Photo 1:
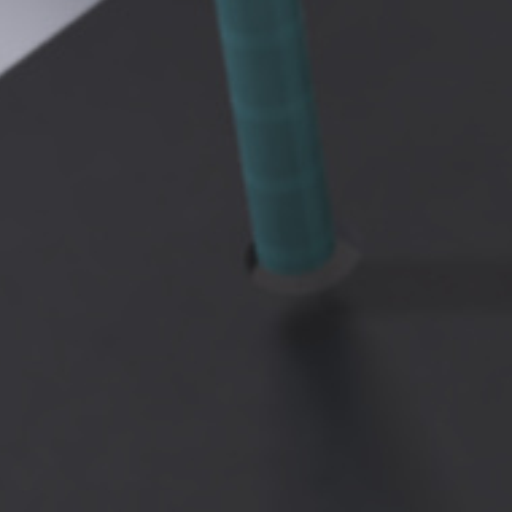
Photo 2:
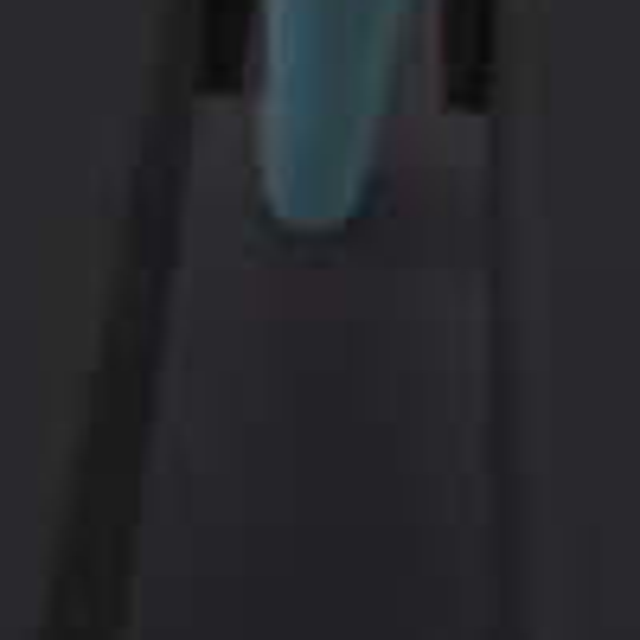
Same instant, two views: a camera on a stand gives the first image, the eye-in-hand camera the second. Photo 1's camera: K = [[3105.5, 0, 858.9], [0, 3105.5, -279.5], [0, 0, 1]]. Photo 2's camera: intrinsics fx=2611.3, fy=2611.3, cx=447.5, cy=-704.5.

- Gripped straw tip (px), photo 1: [297, 249]
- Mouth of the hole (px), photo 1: [303, 253]
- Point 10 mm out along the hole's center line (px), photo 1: [290, 186]
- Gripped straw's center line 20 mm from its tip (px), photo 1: [274, 104]
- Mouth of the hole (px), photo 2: [319, 119]
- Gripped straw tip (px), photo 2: [315, 178]
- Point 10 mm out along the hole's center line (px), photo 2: [318, 102]
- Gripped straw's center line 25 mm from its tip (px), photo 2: [321, 130]
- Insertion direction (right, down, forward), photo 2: [-0.04, 0.43, 0.90]
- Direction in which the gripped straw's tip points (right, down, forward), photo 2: [-0.06, 0.45, 0.89]
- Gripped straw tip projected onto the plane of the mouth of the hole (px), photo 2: [315, 187]
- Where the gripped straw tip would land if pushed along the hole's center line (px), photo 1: [304, 288]
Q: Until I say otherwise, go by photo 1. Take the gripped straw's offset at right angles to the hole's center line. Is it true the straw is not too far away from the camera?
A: Yes
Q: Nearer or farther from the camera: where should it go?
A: farther
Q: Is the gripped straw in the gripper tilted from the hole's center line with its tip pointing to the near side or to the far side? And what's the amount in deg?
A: 1 deg to the near side
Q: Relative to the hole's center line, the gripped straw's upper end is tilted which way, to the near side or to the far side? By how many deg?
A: 1 deg to the far side
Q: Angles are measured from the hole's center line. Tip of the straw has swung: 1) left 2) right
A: 1
